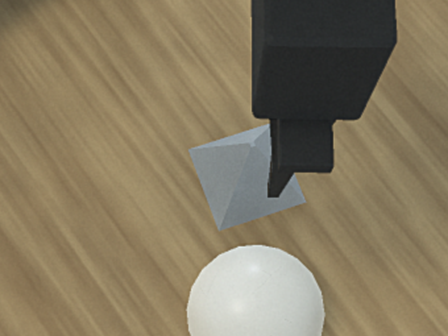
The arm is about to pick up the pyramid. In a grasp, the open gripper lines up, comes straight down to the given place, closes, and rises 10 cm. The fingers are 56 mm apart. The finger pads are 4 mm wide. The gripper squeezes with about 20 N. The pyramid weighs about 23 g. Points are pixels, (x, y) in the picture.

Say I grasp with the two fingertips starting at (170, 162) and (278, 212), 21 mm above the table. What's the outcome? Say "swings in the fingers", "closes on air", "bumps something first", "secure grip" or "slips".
closes on air
